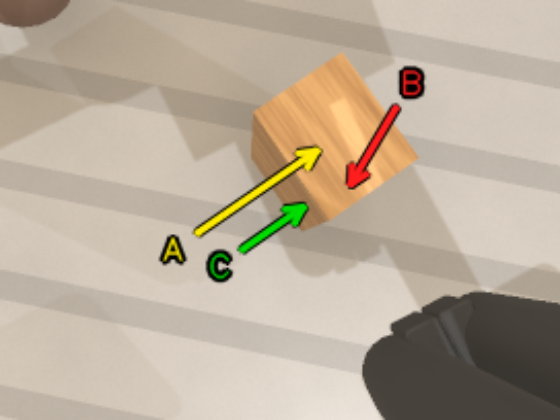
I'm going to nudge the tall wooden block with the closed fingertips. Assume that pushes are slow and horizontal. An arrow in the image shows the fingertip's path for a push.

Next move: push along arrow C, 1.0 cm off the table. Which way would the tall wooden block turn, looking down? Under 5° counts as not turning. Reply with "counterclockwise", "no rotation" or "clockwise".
counterclockwise

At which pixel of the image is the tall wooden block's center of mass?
[318, 157]

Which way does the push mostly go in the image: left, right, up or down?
right

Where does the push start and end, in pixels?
From [242, 249] to [303, 207]
